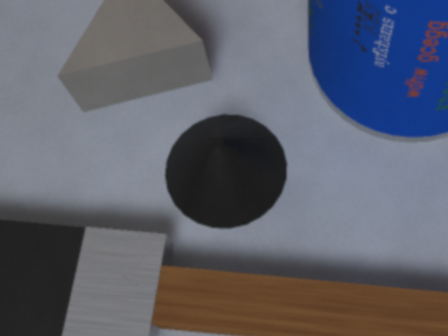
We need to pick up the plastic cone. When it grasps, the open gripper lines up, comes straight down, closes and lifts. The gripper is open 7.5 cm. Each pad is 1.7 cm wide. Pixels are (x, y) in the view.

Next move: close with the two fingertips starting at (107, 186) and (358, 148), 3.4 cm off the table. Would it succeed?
No.
